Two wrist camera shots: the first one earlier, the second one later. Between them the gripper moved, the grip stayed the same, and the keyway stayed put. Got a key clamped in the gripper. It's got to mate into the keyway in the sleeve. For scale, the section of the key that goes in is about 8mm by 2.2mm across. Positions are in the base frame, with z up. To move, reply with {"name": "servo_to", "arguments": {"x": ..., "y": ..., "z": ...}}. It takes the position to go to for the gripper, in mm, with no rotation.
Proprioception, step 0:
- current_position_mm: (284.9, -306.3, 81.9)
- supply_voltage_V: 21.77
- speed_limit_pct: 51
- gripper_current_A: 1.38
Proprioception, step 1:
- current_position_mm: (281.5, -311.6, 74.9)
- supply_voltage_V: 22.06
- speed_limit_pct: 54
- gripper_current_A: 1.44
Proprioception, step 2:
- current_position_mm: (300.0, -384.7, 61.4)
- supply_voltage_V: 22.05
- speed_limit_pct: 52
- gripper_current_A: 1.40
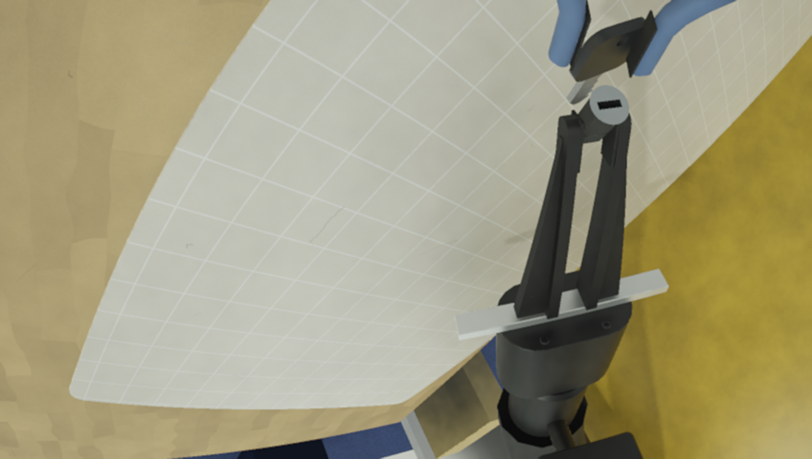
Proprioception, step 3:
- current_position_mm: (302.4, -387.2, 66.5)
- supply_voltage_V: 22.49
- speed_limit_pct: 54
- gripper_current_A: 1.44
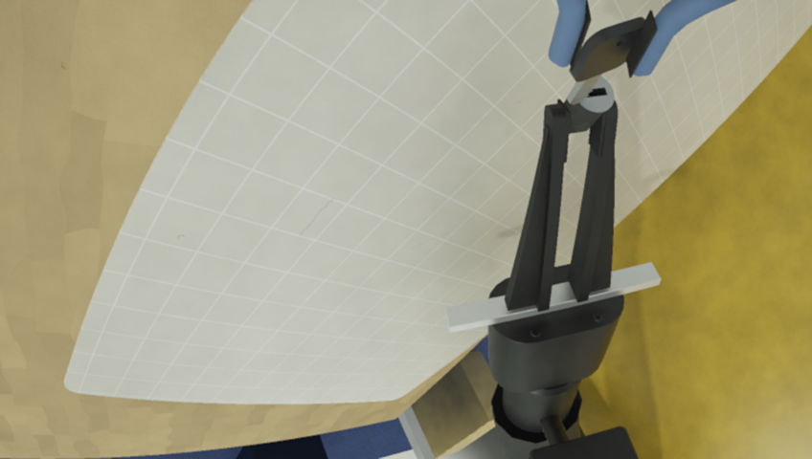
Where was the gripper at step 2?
(300.0, -384.7, 61.4)
